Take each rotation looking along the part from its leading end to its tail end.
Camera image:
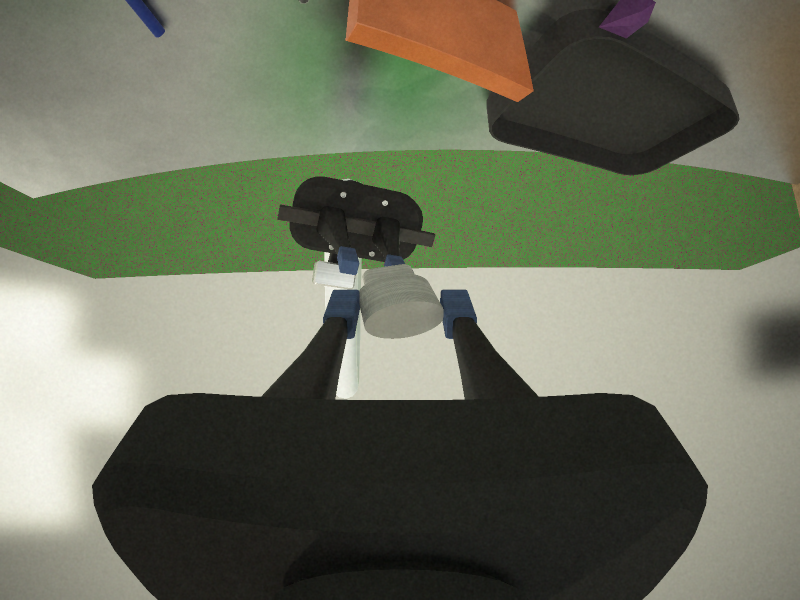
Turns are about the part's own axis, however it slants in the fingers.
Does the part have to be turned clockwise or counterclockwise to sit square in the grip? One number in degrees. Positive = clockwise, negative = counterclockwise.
-4
